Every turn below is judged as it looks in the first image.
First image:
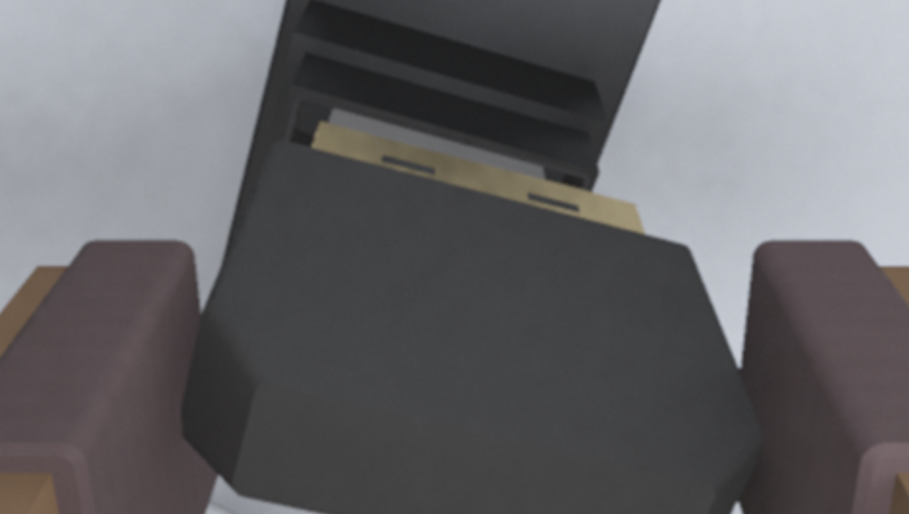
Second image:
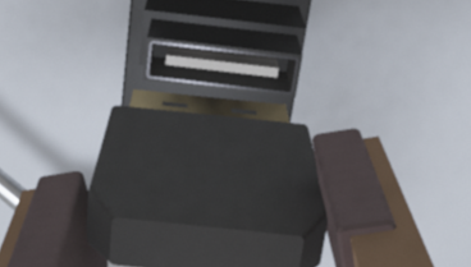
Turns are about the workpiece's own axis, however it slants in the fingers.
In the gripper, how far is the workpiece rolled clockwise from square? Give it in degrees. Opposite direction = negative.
16
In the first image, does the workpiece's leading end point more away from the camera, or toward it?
Away
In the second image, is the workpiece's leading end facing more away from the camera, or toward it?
Away
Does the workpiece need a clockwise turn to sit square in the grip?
No
